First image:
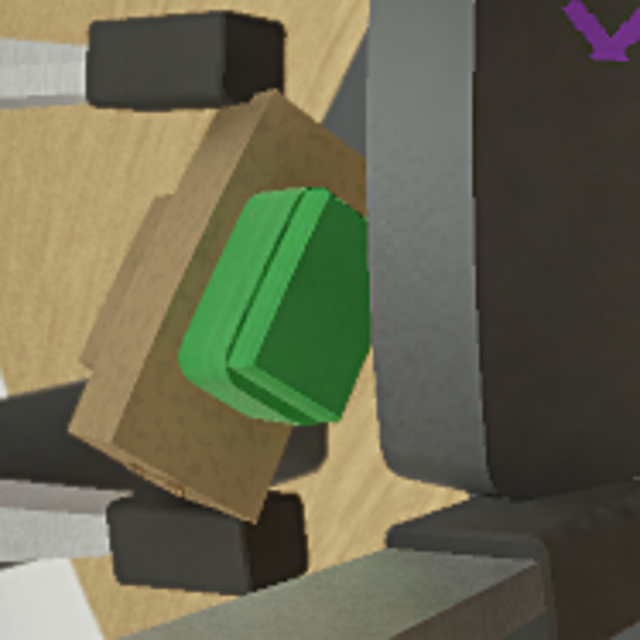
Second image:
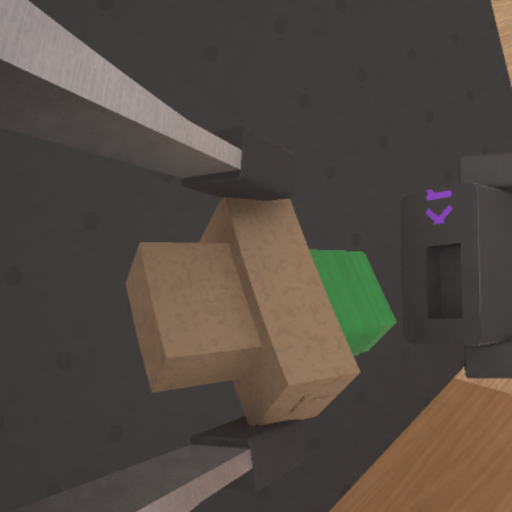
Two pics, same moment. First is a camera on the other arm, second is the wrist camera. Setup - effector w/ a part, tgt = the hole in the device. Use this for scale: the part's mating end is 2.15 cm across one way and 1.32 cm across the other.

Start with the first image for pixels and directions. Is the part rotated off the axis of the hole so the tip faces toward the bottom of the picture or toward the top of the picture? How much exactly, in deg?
up, 1.5°

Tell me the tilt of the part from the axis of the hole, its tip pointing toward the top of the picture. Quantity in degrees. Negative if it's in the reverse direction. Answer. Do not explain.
1.5

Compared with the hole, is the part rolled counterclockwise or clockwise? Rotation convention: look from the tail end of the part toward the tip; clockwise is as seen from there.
counterclockwise

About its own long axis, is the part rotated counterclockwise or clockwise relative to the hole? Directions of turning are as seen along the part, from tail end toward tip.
counterclockwise

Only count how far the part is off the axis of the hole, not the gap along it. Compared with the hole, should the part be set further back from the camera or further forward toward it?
Further forward

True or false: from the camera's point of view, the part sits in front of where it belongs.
False

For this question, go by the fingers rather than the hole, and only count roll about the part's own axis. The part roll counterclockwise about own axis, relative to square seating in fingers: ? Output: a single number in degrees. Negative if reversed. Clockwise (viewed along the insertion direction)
31.9

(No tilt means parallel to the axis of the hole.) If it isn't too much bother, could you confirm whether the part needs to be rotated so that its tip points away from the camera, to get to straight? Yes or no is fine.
Yes

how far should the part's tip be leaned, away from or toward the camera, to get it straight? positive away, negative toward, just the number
+2.3°

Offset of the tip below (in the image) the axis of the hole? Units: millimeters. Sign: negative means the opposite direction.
5.1

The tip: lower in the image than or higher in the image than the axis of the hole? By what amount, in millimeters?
lower, 5.1 mm
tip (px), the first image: [334, 306]
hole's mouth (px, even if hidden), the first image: [484, 262]
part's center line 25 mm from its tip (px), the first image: [245, 304]
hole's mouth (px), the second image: [443, 281]
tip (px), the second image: [367, 301]
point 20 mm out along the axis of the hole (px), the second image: [395, 281]
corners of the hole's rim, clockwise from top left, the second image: [426, 246], [460, 242], [462, 318], [428, 319]
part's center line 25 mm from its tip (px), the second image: [285, 306]
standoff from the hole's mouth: 30.2 mm
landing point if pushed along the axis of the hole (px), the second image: [443, 299]
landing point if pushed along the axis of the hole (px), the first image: [488, 317]

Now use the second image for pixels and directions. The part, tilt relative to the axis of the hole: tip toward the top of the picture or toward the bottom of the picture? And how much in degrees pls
up, 1.7°

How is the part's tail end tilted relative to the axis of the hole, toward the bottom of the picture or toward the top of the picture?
down
